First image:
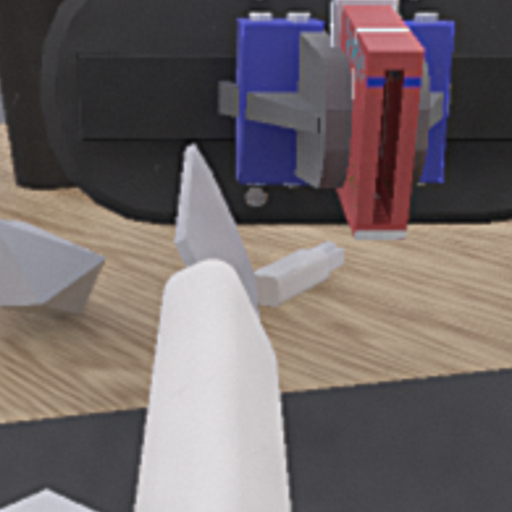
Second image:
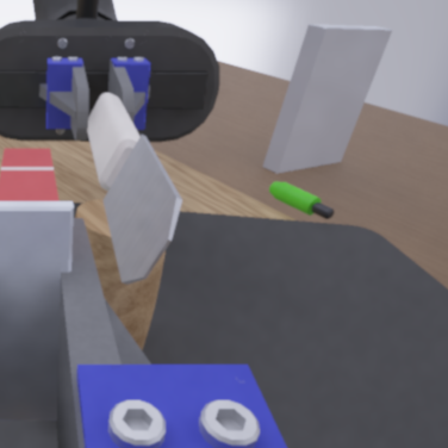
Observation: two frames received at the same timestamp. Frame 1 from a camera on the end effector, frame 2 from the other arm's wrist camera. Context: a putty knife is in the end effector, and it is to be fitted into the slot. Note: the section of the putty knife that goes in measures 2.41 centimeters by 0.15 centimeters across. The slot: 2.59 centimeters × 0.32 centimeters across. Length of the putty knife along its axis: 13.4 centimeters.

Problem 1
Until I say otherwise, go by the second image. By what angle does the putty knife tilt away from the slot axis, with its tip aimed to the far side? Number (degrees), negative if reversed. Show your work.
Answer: Tip at [157, 259]
50 mm back along its center line: [127, 179]
If it were straight, that would be at [120, 189]
The difference has a component of 7.9 px to the near side
At about 3.17 px/mm, that's 7.9 / 3.17 = 2.5 mm
Its tail end leans asin(2.5 / 50) = 3° that way, so its tip points to the far side
So: +3
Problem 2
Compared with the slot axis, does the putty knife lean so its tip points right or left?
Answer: Left
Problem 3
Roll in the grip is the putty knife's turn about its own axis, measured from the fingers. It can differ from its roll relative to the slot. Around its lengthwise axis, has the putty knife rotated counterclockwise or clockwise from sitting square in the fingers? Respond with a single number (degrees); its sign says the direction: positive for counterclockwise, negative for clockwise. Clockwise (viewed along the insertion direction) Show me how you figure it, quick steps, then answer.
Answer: Across its tip, its midline runs from [144, 278] to [169, 240]
Square in the fingers, that would run from [154, 280] to [159, 237]
So it's rolled about 25° counterclockwise
So: +25
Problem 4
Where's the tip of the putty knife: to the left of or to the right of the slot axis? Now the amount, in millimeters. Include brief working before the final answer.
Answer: Tip at [157, 259], slot at [27, 223]
Gap along the axis ≈ 0.8 mm
Pushed straight in, it lands at [157, 260]
Its miss has a component of 115.2 px right
Scale that way ≈ 4.78 px/mm
Offset = 115.2 / 4.78 = 24.1 mm
So: 24.1 mm right
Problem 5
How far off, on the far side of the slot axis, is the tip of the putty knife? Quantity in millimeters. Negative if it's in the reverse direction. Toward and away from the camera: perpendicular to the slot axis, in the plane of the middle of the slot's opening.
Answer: +16.4
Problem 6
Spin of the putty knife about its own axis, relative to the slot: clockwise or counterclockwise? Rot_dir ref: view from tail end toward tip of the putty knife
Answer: Counterclockwise
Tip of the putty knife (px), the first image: [222, 200]
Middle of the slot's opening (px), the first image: [388, 149]
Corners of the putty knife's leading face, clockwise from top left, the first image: [207, 174], [211, 172], [236, 227], [232, 228]
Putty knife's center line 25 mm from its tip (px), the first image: [221, 244]
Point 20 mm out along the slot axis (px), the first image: [407, 187]
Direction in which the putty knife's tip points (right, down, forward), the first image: [0.00, -0.52, 0.86]
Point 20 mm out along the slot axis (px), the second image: [27, 193]
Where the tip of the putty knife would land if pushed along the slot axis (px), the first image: [221, 199]
